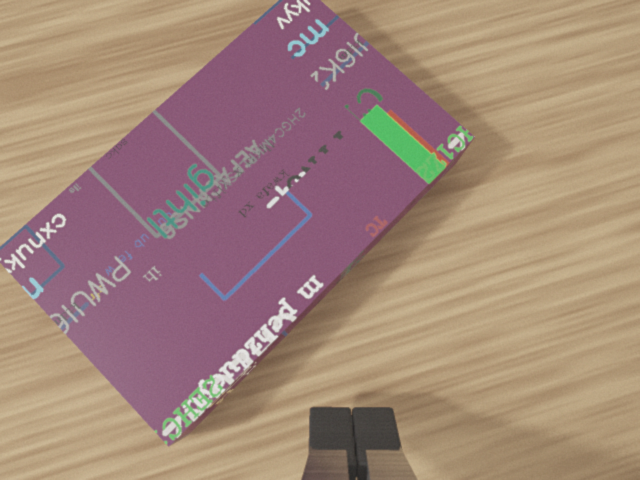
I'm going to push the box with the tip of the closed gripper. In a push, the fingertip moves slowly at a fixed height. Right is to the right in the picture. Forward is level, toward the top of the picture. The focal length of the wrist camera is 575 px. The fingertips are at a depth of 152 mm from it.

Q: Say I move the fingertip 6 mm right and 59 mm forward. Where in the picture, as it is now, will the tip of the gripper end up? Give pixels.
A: [371, 202]

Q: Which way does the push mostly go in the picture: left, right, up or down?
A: up

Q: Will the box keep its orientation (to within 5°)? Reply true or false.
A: false
